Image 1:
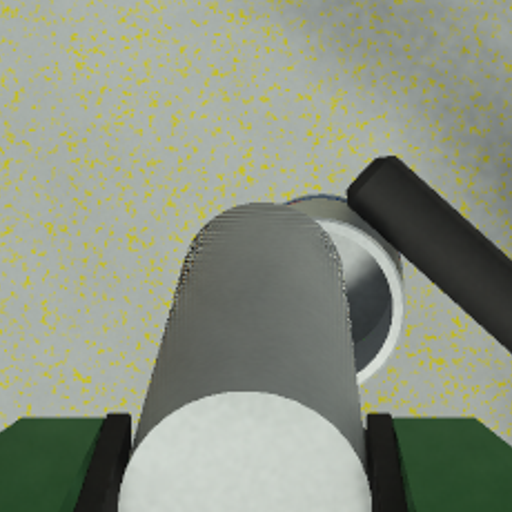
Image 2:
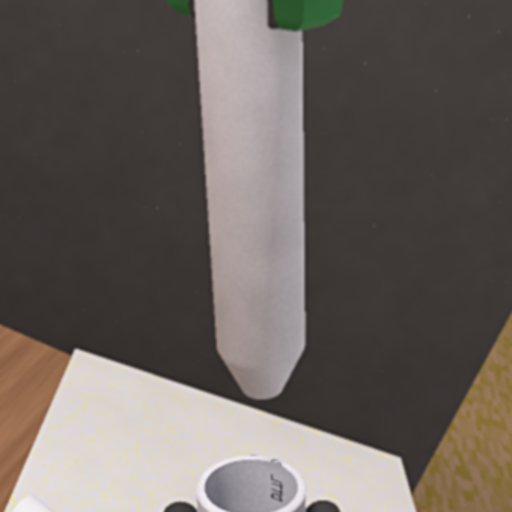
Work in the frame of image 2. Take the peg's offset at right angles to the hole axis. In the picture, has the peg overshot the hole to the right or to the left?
It has overshot to the right.
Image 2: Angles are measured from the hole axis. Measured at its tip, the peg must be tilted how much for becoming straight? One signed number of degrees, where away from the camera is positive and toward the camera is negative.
-5°
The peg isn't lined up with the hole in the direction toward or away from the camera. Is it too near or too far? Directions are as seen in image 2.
Too far
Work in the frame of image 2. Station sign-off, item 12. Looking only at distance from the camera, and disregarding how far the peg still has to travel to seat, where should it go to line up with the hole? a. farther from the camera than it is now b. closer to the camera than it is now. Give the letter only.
b
